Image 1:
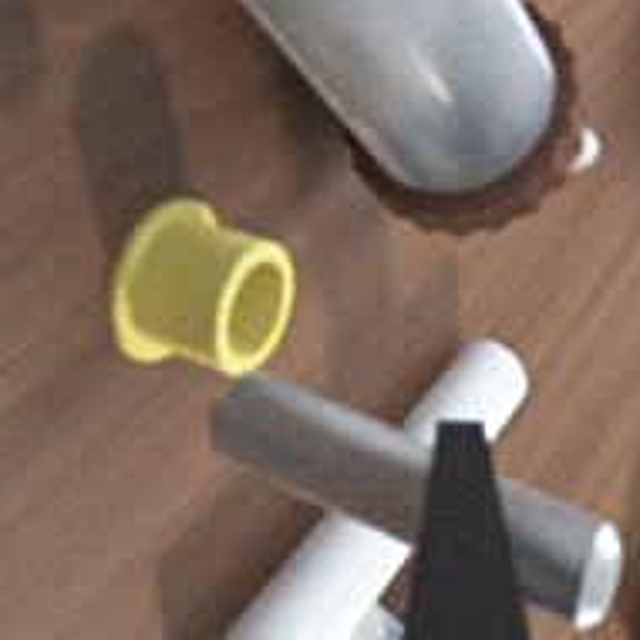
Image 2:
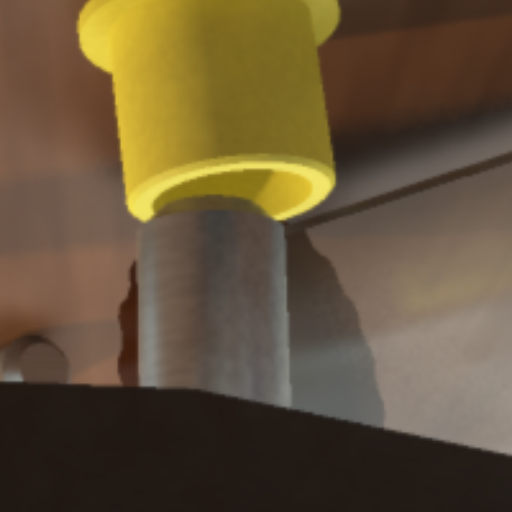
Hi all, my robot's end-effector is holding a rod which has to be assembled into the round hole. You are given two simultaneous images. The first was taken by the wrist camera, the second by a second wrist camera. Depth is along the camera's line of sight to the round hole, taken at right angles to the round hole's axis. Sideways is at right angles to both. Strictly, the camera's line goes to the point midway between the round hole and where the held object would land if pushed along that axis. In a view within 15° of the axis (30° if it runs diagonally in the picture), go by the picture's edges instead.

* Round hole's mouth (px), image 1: [256, 308]
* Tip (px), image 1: [227, 406]
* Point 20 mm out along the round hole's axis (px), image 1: [408, 361]
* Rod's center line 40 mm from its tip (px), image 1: [587, 572]
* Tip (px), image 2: [210, 210]
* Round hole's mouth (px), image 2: [232, 198]
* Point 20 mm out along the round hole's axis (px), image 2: [270, 483]
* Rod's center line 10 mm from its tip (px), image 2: [214, 369]
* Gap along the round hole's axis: 4.8 mm
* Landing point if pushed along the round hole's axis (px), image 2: [201, 137]
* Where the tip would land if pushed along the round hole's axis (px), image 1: [191, 392]
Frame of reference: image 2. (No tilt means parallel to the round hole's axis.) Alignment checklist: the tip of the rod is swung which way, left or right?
right
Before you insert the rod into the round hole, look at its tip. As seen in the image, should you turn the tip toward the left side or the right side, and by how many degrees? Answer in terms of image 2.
The left side, 6 degrees
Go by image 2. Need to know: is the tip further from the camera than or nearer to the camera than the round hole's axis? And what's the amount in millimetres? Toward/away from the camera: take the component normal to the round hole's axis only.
Nearer, 12.1 mm
